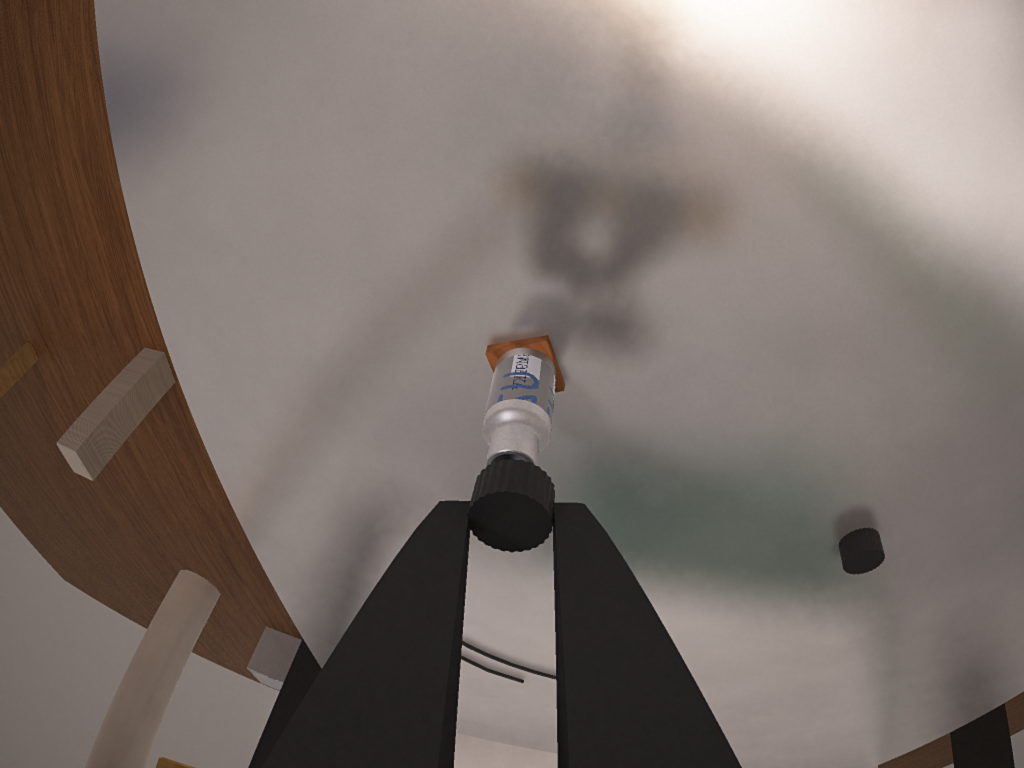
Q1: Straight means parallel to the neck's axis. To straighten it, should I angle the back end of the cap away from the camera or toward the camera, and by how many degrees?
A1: Away from the camera, 8 degrees
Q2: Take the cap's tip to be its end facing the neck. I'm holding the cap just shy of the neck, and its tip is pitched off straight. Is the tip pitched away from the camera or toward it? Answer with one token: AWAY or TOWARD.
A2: AWAY
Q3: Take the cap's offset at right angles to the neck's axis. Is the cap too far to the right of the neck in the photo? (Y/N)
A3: Y
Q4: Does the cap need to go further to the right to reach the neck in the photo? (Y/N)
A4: N
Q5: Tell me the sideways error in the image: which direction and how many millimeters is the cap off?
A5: Right, 2 mm
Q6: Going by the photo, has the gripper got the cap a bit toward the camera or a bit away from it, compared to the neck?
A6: A bit toward the camera, 2 mm.
